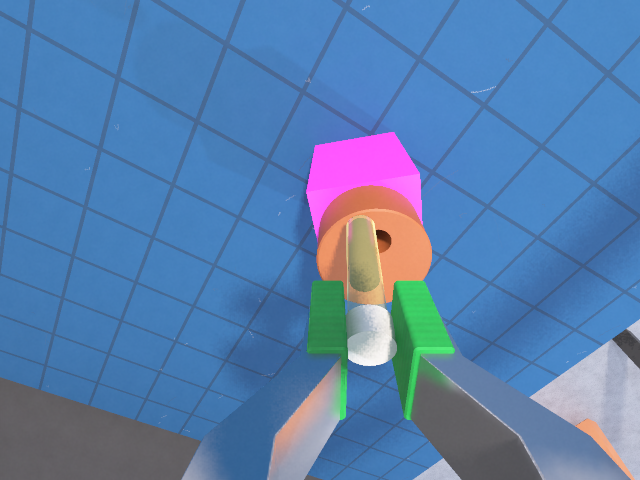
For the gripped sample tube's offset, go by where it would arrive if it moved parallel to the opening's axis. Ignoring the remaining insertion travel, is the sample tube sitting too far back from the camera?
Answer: No.

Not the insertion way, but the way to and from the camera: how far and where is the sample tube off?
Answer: 15 mm too close to the camera

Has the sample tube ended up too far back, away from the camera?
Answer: No

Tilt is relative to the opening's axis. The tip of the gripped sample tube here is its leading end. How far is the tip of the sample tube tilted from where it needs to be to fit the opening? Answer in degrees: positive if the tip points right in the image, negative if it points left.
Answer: +2°

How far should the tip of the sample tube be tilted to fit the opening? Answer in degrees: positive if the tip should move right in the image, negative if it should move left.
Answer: -2°

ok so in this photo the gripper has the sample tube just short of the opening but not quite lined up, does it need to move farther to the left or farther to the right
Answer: farther to the right

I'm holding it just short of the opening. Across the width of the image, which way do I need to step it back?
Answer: To the right.

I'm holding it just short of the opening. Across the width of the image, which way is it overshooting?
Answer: To the left.

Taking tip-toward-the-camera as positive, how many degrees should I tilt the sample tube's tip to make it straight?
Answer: -3 degrees
